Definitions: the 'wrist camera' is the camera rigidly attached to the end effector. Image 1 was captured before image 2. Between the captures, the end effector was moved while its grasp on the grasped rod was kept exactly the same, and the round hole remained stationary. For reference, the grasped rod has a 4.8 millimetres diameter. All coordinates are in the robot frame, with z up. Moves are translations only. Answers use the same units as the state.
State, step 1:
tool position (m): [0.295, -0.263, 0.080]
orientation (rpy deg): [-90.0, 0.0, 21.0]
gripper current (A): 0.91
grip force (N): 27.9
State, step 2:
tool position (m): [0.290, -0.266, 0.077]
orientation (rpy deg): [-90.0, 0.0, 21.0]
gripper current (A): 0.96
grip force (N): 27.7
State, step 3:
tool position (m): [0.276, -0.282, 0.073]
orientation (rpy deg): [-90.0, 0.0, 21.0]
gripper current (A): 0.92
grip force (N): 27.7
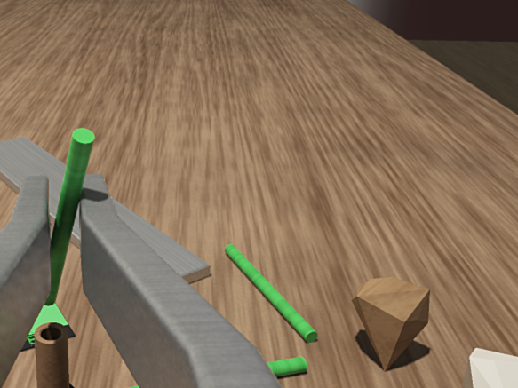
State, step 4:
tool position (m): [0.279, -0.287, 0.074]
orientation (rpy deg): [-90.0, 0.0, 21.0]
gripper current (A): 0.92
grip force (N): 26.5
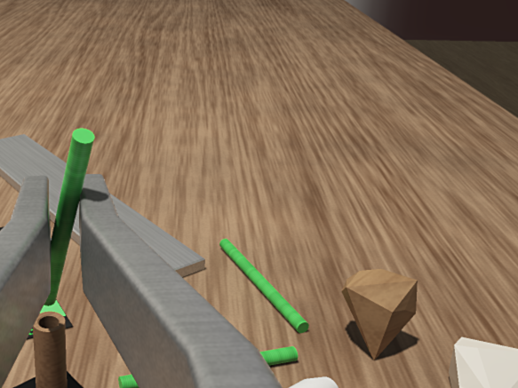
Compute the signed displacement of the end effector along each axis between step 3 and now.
[0.003, -0.005, 0.001]

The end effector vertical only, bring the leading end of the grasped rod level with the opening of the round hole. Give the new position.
[0.279, -0.287, 0.063]
